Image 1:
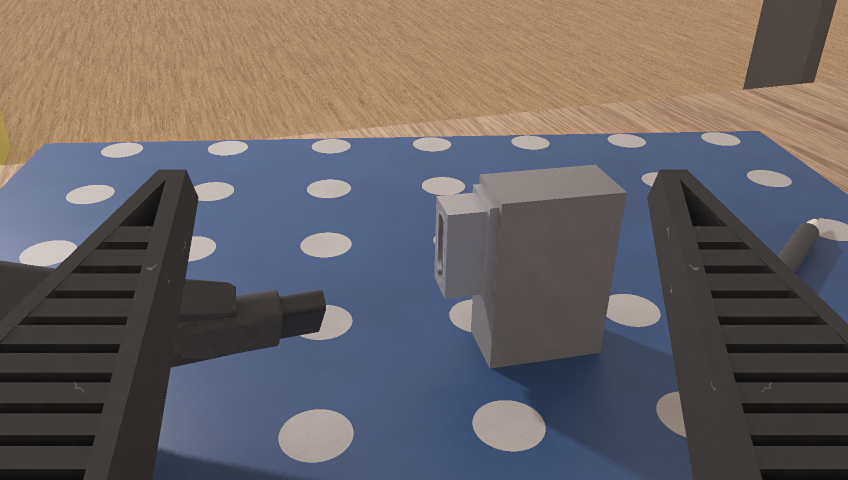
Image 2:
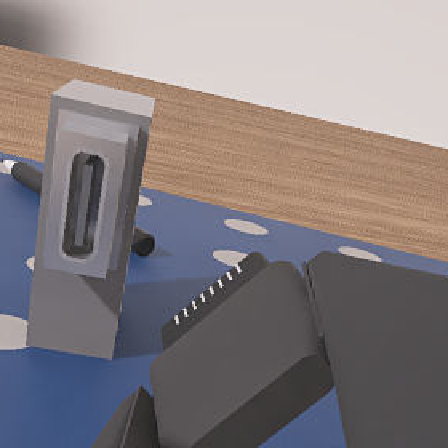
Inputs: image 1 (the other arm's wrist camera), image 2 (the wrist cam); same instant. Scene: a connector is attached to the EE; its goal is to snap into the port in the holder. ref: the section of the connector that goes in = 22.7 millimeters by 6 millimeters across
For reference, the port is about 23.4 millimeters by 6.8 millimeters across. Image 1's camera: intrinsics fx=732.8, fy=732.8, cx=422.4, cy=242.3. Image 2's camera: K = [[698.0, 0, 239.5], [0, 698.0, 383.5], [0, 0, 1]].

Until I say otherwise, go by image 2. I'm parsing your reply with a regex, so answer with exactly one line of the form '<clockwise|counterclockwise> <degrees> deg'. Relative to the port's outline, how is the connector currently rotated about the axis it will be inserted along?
clockwise 38.2 deg
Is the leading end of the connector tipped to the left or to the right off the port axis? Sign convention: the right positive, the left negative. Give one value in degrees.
-5.5
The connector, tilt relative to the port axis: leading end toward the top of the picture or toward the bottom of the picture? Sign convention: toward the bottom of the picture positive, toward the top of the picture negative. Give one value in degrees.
-1.1
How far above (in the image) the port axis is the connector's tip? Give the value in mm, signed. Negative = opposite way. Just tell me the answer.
-6.6
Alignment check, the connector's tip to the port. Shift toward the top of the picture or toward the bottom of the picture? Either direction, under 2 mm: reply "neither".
Up
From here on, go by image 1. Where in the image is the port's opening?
(440, 247)
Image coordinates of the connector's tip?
(320, 311)
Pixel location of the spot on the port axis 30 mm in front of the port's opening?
(349, 257)
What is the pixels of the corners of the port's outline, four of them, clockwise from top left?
(438, 210), (444, 220), (442, 283), (437, 273)
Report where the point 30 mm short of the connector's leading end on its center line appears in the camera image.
(210, 330)
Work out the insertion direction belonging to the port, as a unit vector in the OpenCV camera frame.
[0.97, -0.10, 0.21]
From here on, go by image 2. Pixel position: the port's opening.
(83, 207)
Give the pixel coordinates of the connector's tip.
(216, 301)
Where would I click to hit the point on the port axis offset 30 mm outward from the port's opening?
(64, 247)
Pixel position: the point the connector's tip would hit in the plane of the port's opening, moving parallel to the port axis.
(206, 234)
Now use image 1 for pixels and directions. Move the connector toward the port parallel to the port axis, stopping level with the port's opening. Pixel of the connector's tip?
(464, 294)
